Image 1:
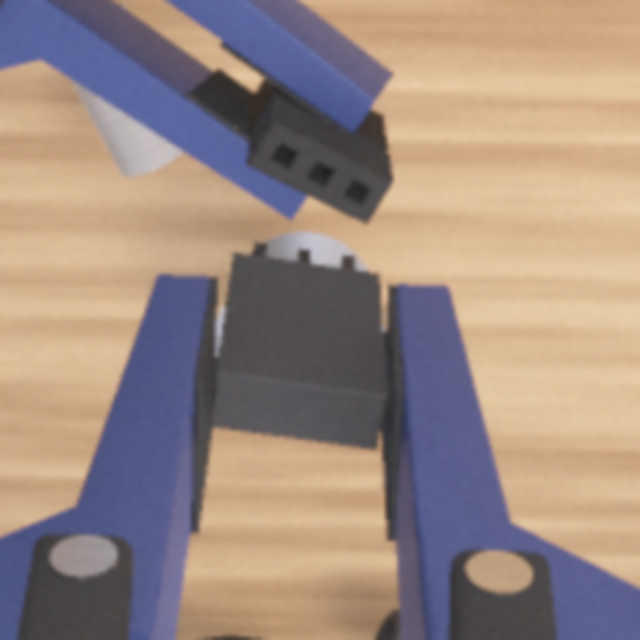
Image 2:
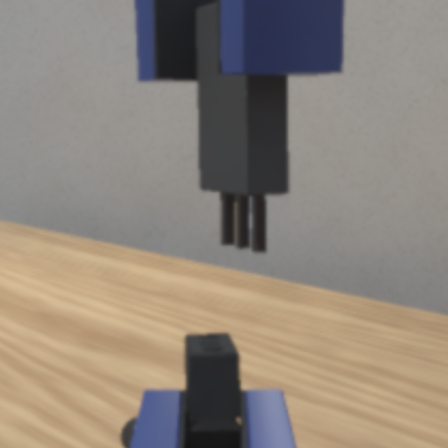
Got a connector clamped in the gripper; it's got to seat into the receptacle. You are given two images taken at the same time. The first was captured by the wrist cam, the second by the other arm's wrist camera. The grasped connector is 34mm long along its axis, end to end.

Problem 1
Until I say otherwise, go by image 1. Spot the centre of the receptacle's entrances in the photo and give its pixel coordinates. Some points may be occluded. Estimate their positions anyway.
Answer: [320, 174]
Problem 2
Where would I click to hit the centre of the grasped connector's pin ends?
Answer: [303, 255]
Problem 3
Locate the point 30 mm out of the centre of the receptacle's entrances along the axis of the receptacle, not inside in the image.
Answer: [326, 291]
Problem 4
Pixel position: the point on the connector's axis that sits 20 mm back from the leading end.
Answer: [300, 340]
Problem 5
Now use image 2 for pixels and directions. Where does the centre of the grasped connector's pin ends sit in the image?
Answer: [243, 248]
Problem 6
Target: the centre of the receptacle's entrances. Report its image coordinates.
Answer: [210, 342]
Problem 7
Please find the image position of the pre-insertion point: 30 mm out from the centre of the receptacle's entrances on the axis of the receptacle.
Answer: [207, 127]
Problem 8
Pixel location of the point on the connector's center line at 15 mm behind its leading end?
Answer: [241, 140]
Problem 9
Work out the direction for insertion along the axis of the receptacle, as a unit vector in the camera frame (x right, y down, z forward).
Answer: [0.02, 1.00, 0.05]
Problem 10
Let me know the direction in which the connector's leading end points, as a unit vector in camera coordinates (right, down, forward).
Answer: [0.02, 1.00, 0.08]
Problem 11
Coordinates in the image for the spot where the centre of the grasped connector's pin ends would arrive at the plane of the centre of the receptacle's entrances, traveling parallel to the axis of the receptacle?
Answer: [244, 341]
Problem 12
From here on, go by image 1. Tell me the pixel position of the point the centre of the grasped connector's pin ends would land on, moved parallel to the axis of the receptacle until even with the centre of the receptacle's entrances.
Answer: [302, 206]
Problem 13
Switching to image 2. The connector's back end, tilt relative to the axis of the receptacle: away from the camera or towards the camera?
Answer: towards
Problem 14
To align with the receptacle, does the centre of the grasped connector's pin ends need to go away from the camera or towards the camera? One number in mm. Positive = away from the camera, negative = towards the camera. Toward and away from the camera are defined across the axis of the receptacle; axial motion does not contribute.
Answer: -0.5
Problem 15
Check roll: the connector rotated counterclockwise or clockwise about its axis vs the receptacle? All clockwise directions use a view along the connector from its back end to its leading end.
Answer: counterclockwise
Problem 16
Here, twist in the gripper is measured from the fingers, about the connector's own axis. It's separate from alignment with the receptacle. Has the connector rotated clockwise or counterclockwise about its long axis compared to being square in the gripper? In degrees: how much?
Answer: 7° clockwise
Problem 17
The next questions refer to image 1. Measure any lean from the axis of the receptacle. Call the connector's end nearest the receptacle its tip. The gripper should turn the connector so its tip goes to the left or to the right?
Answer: So the tip goes to the left.
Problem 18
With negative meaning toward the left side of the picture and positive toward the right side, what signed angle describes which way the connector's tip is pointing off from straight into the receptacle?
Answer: +2°
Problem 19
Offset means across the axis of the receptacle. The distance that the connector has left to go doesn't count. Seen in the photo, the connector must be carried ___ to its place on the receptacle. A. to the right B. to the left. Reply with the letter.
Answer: A
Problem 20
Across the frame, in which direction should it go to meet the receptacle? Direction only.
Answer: right
